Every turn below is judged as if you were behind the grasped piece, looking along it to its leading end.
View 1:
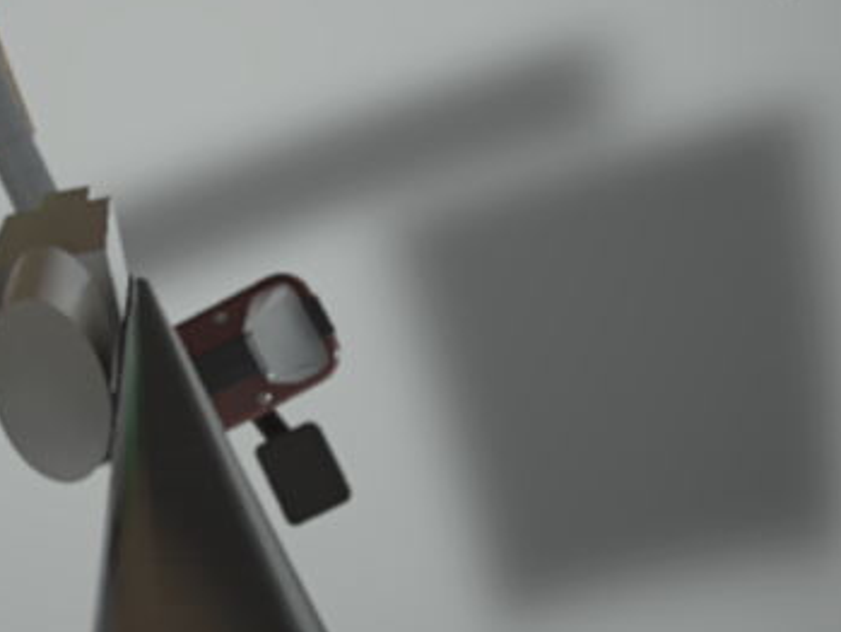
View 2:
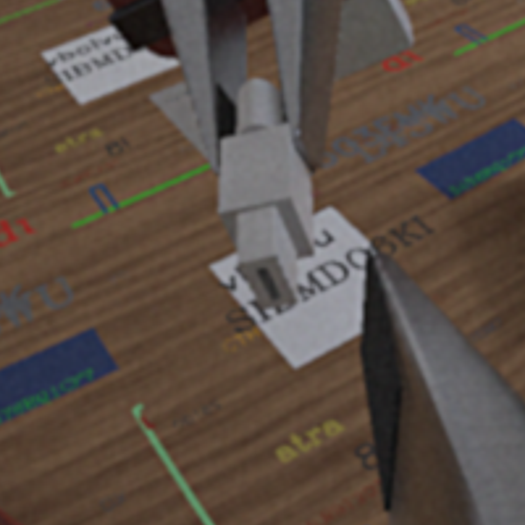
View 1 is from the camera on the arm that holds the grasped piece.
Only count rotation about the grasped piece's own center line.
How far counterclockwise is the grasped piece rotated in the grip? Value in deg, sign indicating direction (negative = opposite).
12
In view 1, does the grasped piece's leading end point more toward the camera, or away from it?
Away
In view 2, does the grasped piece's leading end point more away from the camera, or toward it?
Toward
